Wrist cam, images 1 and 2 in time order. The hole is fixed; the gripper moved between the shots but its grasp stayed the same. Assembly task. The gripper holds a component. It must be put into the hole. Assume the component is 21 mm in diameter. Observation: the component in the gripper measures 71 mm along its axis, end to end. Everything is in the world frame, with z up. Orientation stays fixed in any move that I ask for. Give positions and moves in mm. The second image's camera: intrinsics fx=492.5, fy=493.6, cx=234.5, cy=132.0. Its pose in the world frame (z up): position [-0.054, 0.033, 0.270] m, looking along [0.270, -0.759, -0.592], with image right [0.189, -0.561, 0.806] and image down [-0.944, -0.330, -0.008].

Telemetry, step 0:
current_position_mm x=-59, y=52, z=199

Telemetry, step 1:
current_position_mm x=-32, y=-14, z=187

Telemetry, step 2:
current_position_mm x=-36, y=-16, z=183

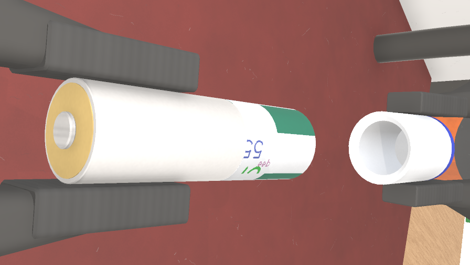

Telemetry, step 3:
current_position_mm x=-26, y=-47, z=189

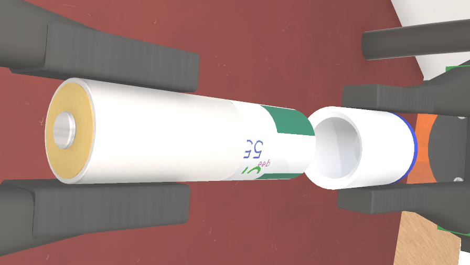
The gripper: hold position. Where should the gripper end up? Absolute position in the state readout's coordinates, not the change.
x=-26, y=-47, z=189
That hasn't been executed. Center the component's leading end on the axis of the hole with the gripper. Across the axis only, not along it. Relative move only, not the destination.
x=-1, y=-1, z=-5
